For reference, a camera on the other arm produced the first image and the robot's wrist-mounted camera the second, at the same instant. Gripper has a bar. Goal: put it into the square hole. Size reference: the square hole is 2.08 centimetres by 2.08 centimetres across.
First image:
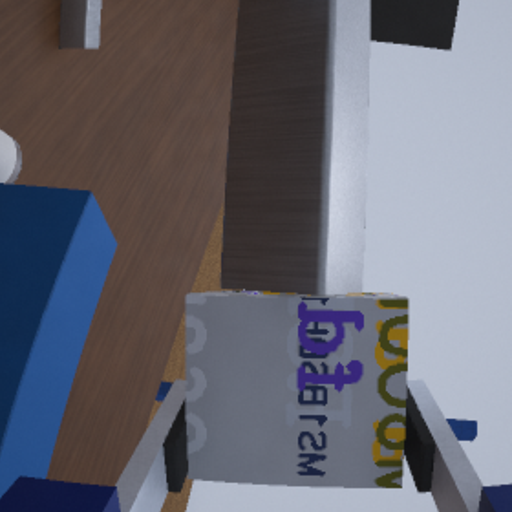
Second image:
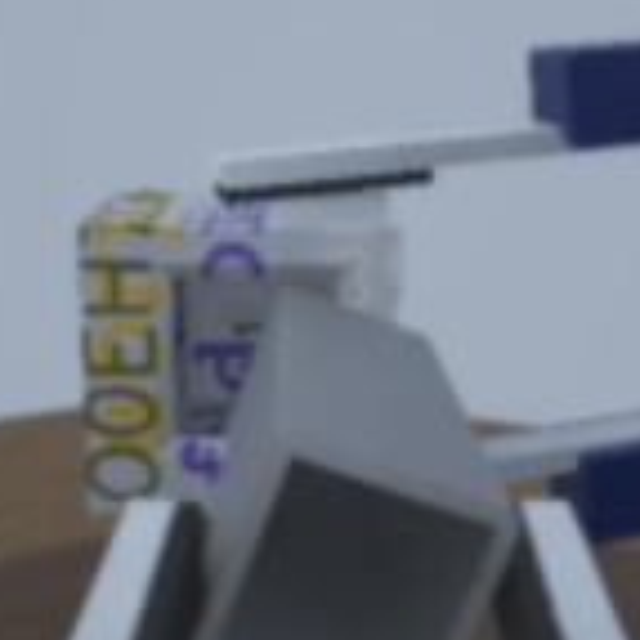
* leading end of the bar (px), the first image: (293, 290)
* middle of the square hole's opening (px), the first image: (311, 293)
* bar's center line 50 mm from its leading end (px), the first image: (305, 28)
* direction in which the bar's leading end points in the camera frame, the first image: [-0.04, 1.00, -0.02]
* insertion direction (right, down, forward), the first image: [-0.02, 1.00, -0.05]
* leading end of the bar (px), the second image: (329, 384)
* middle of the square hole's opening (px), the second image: (254, 362)
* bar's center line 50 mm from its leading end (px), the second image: (346, 515)
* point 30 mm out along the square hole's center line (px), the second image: (240, 435)
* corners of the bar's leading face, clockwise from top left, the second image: (282, 281), (434, 338), (375, 484), (224, 429)
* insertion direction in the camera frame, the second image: [-0.02, -0.11, 0.99]
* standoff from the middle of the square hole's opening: 0.7 mm
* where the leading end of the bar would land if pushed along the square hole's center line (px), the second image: (329, 383)
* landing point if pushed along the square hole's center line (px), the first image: (293, 294)
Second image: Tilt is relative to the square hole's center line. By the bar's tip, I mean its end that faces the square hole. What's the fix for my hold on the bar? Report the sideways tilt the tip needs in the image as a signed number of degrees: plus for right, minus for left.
2°
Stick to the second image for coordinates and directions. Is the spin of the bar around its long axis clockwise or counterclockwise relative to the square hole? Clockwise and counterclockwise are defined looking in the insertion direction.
clockwise
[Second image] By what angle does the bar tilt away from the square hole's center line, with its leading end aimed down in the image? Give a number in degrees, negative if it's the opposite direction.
+2
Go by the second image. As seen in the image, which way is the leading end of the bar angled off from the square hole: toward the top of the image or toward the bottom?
bottom
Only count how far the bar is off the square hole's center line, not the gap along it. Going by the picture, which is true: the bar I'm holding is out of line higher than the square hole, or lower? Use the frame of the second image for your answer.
lower
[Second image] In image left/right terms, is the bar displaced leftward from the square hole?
No
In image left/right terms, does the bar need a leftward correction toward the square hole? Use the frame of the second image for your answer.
Yes
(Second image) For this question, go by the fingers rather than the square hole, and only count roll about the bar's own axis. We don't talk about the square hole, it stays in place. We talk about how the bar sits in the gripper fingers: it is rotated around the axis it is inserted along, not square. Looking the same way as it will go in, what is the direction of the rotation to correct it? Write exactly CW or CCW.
CCW
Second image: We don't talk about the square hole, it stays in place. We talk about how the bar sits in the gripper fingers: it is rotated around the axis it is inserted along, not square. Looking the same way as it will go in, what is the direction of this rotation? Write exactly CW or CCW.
CW
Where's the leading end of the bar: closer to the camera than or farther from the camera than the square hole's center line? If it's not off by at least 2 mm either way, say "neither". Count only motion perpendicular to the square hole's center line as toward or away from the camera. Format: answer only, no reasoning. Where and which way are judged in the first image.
closer
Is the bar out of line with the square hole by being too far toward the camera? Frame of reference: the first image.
Yes
